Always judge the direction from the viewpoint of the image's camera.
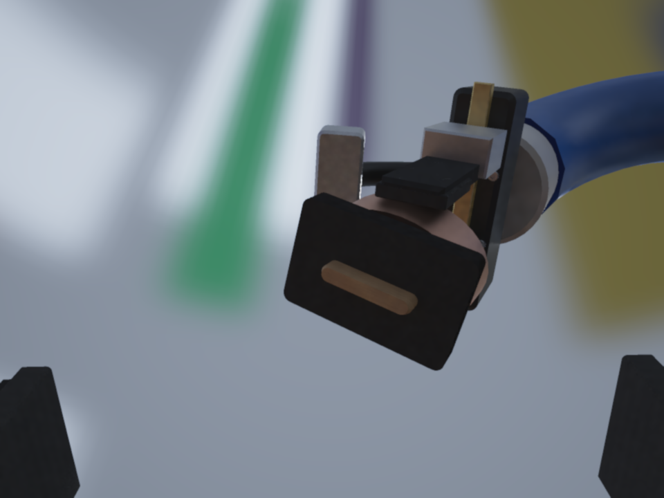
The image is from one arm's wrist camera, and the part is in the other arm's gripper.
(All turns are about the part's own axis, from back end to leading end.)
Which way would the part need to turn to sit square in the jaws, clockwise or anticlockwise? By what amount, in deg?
9 deg anticlockwise
